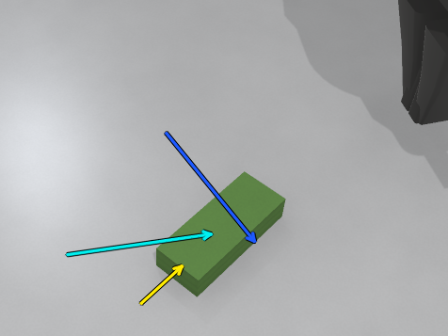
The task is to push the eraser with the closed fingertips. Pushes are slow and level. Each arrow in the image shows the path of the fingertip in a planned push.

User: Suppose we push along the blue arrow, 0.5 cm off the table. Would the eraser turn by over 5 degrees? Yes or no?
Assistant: Yes
